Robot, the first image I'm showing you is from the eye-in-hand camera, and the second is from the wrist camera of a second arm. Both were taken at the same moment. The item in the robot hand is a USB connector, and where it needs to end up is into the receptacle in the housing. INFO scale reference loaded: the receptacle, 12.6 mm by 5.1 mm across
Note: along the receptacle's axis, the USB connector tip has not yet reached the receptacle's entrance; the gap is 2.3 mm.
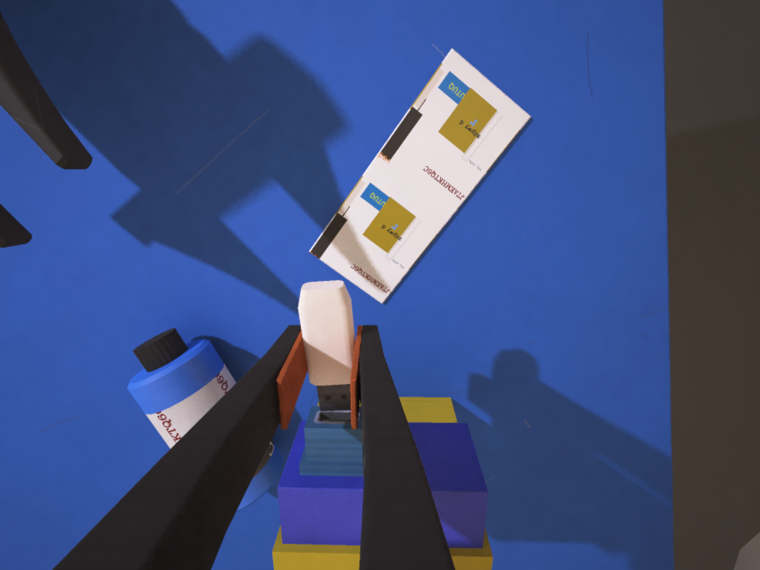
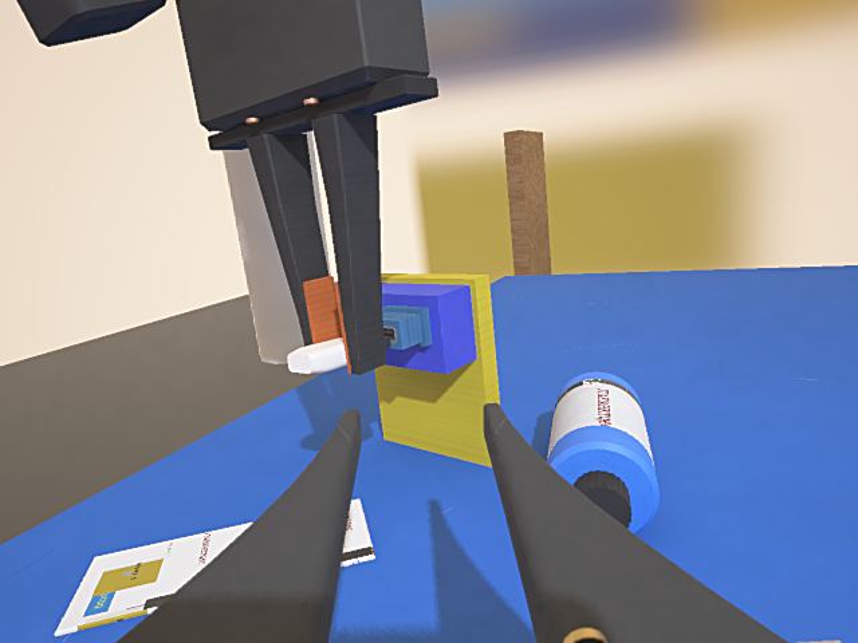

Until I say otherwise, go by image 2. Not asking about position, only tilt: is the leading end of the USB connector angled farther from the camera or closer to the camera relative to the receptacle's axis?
Farther

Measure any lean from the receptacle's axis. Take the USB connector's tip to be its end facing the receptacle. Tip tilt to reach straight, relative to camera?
5° toward the camera.

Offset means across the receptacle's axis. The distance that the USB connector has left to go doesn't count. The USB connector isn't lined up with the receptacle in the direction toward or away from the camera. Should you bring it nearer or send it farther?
Nearer

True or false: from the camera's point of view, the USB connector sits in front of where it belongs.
False

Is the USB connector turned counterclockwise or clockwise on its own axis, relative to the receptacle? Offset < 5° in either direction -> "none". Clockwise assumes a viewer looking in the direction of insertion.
none

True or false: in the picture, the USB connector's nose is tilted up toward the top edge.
False

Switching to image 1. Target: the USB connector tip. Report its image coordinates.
(338, 406)

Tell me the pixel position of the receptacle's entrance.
(337, 416)

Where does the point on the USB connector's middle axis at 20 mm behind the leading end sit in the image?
(331, 356)

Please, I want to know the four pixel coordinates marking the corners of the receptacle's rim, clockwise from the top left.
(319, 412), (356, 412), (354, 421), (317, 421)

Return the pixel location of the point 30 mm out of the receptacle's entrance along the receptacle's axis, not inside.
(334, 335)

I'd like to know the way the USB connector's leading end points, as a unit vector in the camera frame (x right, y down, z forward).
[0.07, 0.93, 0.37]

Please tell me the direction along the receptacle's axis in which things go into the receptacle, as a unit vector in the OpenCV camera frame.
[0.00, 0.96, 0.29]

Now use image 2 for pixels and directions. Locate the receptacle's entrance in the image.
(383, 333)

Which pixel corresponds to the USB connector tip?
(380, 341)

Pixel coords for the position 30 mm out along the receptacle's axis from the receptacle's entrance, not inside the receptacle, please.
(330, 353)

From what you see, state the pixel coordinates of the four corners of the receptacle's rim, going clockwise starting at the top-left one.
(372, 327), (393, 329), (395, 340), (373, 338)

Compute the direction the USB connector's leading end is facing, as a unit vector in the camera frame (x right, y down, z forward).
[0.59, -0.16, 0.79]

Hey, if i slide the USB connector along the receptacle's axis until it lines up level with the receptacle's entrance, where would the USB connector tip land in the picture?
(384, 339)

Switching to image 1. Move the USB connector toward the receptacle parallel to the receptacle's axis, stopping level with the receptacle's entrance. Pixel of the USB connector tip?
(338, 412)
